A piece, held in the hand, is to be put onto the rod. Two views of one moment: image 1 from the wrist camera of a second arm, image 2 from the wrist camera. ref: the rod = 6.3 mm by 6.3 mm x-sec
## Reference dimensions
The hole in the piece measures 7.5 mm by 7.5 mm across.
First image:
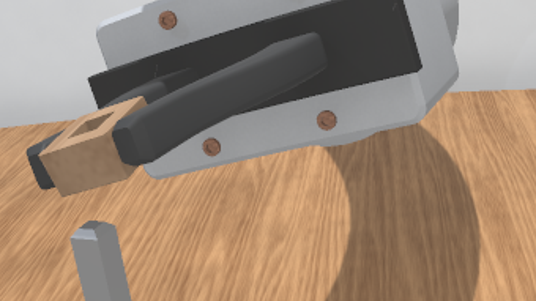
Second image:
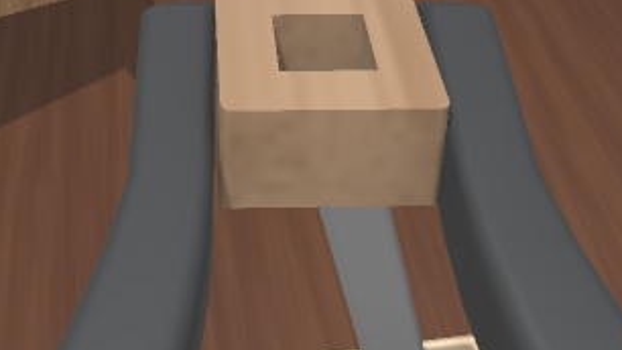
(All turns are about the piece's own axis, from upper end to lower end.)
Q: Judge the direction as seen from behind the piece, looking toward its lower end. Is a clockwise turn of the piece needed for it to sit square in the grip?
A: Yes
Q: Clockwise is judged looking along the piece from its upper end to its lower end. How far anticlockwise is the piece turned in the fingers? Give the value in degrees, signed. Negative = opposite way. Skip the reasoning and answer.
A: +2
